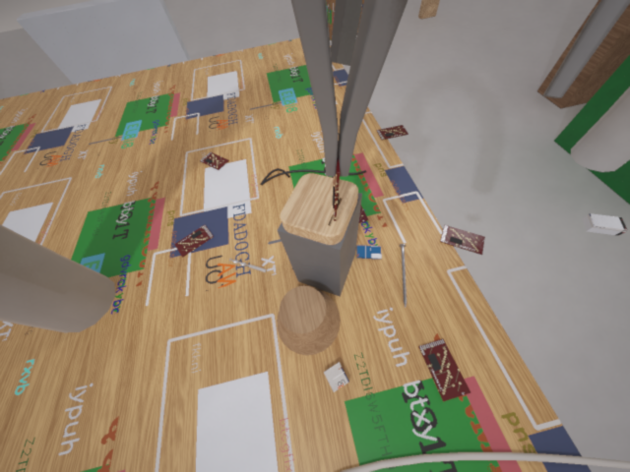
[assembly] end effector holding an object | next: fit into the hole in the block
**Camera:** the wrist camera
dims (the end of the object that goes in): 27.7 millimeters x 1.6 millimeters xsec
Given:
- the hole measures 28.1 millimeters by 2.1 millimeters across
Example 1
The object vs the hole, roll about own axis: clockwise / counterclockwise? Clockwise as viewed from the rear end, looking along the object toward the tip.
counterclockwise

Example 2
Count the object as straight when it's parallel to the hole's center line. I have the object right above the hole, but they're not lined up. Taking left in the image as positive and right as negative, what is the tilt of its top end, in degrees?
-3°

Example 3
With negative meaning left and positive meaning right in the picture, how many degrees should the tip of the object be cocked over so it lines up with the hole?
3°
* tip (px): [334, 205]
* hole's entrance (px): [335, 210]
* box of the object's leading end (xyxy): [332, 191, 335, 221]
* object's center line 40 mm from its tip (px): [336, 166]
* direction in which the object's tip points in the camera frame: [0.03, 0.50, 0.87]
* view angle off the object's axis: 37°
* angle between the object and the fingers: 0°
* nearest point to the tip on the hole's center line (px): [334, 204]
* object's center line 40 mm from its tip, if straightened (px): [332, 164]
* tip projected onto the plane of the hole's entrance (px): [334, 212]
